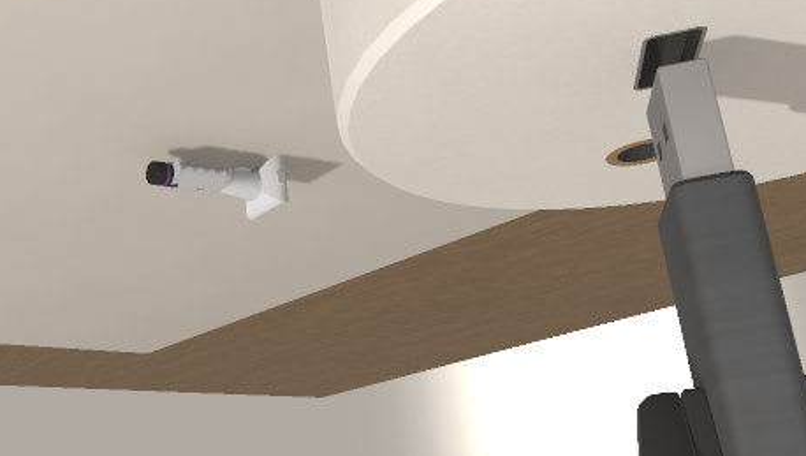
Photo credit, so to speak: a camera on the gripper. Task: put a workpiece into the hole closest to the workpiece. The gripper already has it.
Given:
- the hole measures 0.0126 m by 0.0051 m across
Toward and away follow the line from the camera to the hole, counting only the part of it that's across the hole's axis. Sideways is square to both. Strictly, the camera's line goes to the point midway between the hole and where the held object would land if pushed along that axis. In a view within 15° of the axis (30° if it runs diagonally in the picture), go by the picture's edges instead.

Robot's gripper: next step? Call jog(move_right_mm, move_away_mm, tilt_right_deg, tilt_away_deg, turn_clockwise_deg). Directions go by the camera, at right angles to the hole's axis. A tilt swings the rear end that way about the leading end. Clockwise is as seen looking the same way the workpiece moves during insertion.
jog(0.0, 0.0, 0, 0, 0)
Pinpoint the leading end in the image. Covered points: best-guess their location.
(674, 85)
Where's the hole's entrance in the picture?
(668, 60)
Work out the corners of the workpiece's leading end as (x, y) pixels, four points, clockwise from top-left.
(656, 65), (706, 55), (690, 103), (645, 112)
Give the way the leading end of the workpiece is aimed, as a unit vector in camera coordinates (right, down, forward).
[-0.09, -0.95, 0.29]
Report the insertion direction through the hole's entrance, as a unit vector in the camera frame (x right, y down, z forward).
[-0.09, -0.95, 0.29]
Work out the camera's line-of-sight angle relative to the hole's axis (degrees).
68°
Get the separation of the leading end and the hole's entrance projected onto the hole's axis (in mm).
2.8 mm
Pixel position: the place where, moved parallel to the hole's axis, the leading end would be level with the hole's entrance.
(668, 60)
